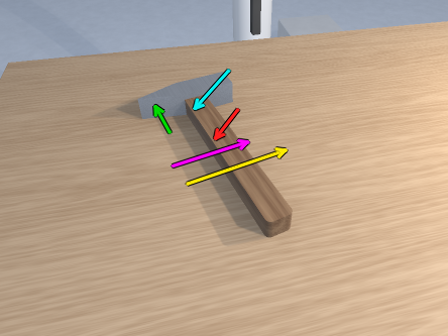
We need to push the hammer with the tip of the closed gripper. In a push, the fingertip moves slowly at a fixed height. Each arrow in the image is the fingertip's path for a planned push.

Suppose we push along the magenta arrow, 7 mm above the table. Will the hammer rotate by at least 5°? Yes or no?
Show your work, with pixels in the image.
The push goes from (172, 165) to (247, 142).
In the image, it goes mostly right.
The center of mass is at (197, 100). Projected to the push's height, it's at (198, 105).
The push's line passes below the center of mass.
Pushing right, below the center of mass, turns it counterclockwise.
Answer: Yes
